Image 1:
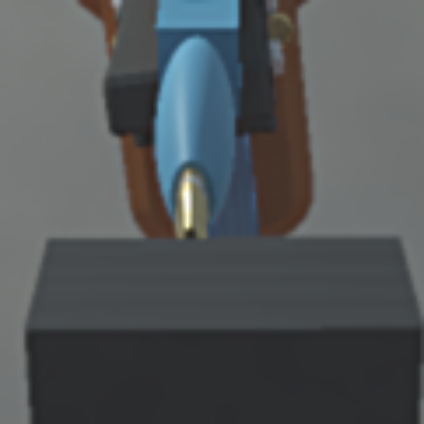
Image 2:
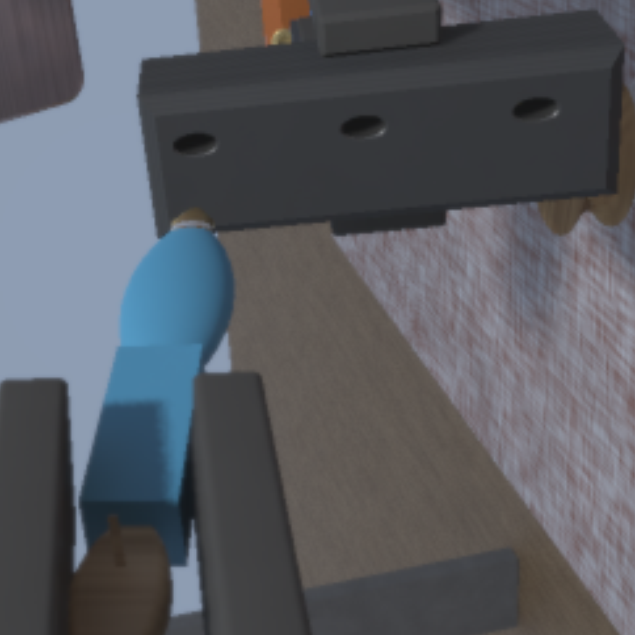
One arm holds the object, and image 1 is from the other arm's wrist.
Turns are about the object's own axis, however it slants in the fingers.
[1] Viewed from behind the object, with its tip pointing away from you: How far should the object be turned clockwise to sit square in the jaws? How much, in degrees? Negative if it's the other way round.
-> 6
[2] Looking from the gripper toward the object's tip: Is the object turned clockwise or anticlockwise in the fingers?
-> Anticlockwise
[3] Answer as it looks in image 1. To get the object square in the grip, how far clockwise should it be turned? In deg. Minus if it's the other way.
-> -6
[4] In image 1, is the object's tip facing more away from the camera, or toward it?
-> Toward
